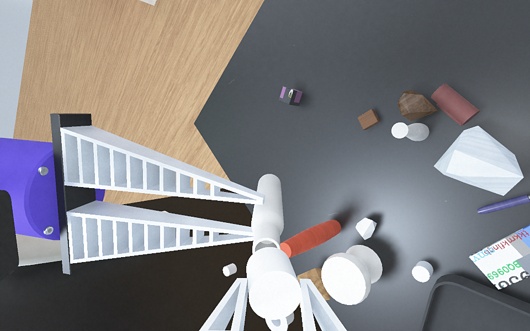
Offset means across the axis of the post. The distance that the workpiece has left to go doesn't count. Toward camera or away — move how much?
0.9 mm toward the camera.
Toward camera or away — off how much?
0.9 mm away from the camera.
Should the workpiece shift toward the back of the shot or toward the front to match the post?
Toward the front
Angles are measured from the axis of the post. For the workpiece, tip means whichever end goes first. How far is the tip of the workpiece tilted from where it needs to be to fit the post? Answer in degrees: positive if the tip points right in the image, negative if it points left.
-8°
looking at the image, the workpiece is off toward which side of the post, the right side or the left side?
the right side
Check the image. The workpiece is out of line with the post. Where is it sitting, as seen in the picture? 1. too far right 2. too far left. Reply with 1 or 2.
1
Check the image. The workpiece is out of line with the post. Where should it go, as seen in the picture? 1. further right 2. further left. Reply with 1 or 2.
2
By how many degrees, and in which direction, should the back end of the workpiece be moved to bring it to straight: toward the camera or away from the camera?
5°, away from the camera
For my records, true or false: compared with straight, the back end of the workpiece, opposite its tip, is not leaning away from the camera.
True
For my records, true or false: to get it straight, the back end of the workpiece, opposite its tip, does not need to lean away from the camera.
False
